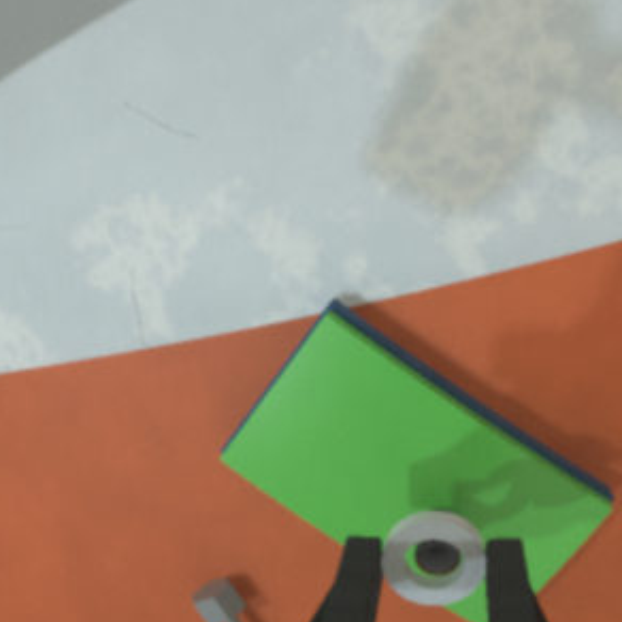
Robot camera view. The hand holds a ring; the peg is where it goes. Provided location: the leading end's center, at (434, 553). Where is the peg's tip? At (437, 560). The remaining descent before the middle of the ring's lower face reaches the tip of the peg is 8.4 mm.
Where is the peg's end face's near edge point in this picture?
(438, 546)
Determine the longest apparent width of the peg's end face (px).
33 px
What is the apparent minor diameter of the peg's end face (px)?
27 px
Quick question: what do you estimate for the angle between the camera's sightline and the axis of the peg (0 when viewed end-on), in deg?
31.4°
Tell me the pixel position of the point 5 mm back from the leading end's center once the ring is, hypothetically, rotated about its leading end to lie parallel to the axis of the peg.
(433, 564)
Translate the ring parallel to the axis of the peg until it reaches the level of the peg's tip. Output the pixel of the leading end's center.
(435, 535)
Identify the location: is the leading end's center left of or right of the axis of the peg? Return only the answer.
left
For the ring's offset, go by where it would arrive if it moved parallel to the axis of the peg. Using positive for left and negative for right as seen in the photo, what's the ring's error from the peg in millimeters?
+1 mm
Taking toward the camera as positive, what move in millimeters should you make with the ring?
-7 mm
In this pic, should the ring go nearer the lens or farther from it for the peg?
Farther
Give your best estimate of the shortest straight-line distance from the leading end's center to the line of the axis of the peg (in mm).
7 mm
